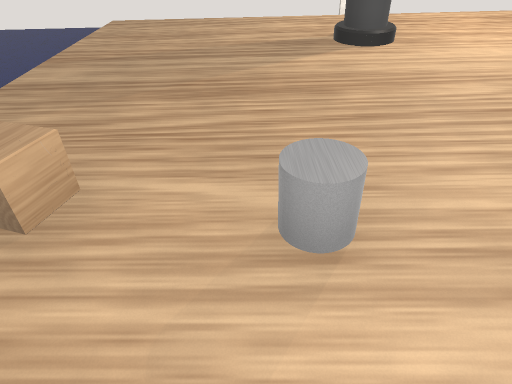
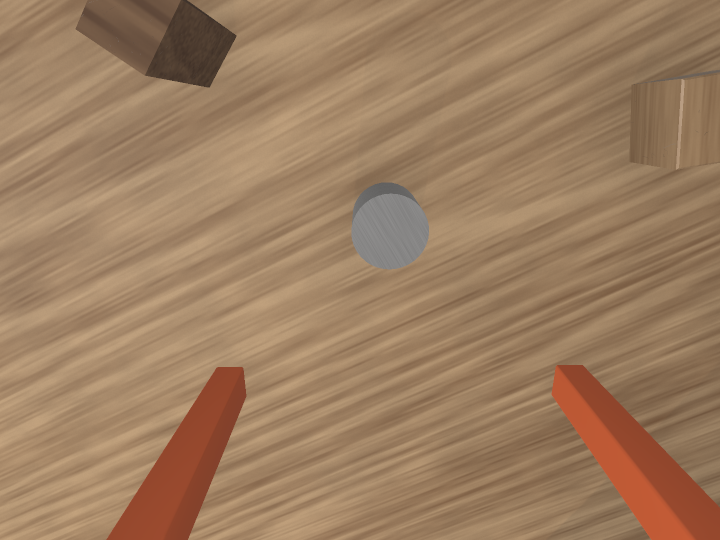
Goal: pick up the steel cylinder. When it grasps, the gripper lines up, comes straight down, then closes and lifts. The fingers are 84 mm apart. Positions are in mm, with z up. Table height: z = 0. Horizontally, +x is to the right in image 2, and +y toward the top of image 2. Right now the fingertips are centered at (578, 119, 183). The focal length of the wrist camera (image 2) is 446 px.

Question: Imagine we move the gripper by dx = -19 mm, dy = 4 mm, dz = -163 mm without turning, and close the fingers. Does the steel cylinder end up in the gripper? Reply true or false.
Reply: false
